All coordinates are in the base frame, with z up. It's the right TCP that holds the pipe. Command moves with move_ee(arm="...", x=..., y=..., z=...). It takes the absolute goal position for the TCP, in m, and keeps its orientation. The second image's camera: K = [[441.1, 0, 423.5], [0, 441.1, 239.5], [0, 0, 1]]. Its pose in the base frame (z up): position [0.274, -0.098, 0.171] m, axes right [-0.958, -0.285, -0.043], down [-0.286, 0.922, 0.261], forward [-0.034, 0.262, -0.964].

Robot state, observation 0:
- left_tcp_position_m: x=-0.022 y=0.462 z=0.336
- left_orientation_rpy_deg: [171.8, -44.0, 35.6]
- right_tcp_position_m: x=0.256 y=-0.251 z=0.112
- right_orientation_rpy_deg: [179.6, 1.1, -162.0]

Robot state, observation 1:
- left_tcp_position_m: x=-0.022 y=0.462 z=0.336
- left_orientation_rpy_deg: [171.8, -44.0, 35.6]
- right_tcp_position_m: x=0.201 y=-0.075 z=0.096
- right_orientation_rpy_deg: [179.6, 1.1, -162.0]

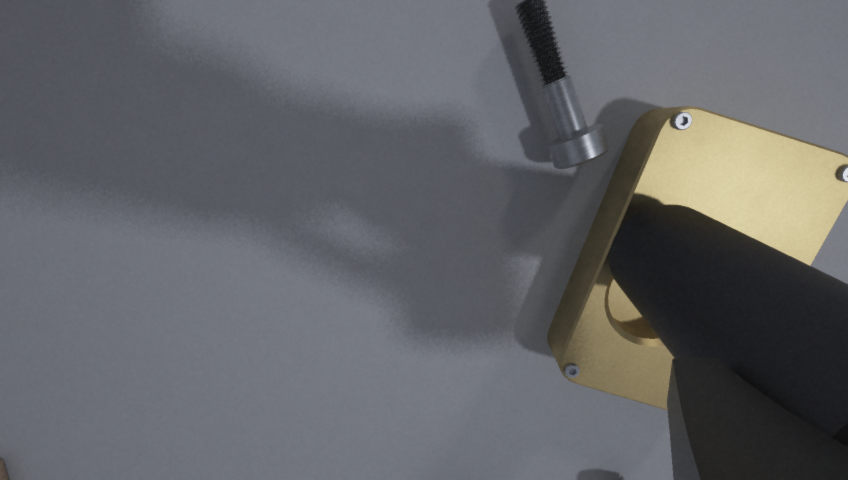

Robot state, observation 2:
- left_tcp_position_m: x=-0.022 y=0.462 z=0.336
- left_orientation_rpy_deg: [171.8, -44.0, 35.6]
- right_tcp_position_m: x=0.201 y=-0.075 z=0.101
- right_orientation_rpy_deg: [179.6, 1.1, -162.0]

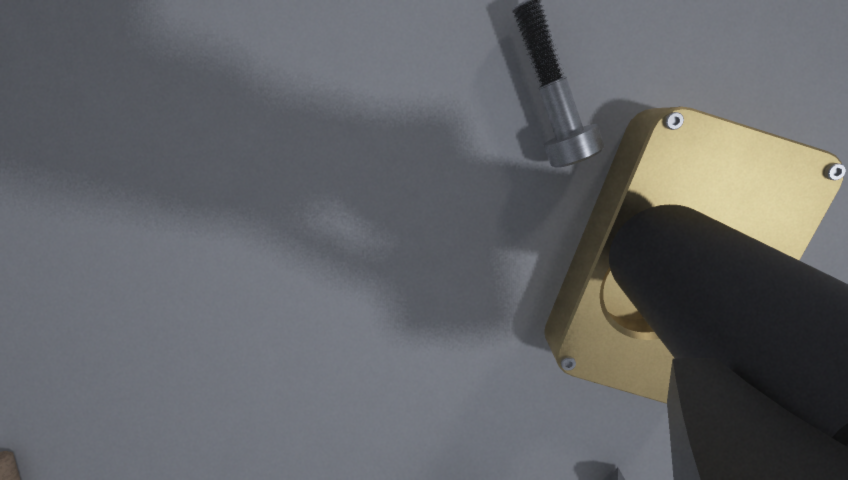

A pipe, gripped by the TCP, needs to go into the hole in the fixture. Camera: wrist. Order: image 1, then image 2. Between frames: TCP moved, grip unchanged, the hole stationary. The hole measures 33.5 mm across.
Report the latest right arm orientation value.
[179.6, 1.1, -162.0]

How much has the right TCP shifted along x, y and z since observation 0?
x=-0.055 y=0.176 z=-0.011

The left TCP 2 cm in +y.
move_ee(arm="left", x=-0.022, y=0.482, z=0.336)
